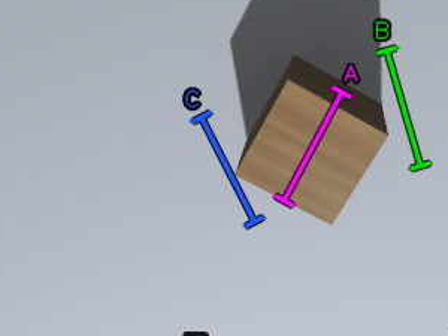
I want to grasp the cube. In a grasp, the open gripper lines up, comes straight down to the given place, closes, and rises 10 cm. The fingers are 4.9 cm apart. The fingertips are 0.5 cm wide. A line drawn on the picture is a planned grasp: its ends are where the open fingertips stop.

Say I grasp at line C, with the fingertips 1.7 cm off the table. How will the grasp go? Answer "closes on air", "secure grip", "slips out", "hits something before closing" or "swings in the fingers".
closes on air
